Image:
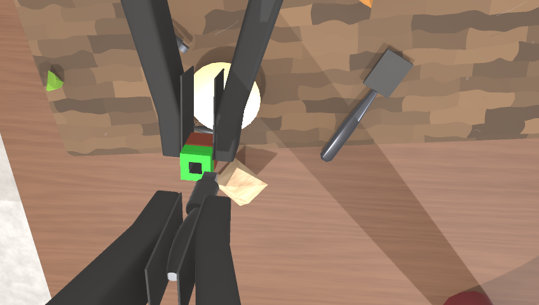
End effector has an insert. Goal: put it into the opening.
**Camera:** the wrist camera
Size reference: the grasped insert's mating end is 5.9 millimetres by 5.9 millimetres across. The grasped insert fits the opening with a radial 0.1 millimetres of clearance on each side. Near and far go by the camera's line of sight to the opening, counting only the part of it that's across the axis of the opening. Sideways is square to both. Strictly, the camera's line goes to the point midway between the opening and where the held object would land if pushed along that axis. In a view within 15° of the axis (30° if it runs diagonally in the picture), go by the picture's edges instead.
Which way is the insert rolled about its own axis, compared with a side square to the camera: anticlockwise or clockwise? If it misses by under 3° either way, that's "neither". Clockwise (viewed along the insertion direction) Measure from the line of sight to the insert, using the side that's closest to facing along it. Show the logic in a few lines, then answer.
Across its tip, its midline runs from (204, 176) to (217, 177)
Square to the camera, that would run from (204, 174) to (217, 179)
So it's rolled about 18° anticlockwise
Answer: anticlockwise
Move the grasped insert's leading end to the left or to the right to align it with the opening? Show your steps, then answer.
Tip at (211, 177), opening at (195, 168)
Gap along the axis ≈ 7.6 mm
Pushed straight in, it lands at (214, 168)
Its miss has a component of 17.6 px to the right
Scale that way ≈ 2.15 px/mm
Offset = 17.6 / 2.15 = 8.2 mm
Answer: left
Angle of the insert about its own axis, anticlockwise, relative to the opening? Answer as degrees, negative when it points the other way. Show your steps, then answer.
Across its tip, its midline runs from (204, 176) to (217, 177)
Matched to the opening, that would run from (204, 176) to (217, 177)
So it's rolled about 0°
Answer: 0
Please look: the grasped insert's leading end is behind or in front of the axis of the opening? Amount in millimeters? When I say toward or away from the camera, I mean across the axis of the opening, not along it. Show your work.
Tip at (211, 177), opening at (195, 168)
Gap along the axis ≈ 7.6 mm
Pushed straight in, it lands at (214, 168)
Its miss has a component of 6.3 px toward the viewer
Scale that way ≈ 1.79 px/mm
Offset = 6.3 / 1.79 = 3.5 mm
Answer: in front, 3.5 mm
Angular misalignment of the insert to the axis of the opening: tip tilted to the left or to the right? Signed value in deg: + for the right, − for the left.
1
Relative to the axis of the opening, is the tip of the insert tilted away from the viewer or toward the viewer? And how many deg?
toward, 1°
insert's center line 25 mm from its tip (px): (198, 210)
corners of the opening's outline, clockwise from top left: (188, 161), (201, 163), (202, 174), (189, 173)
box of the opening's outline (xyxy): [188, 161, 202, 174]
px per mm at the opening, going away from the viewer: 1.8
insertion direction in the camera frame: [0.07, -0.48, 0.88]
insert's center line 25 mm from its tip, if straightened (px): (198, 210)
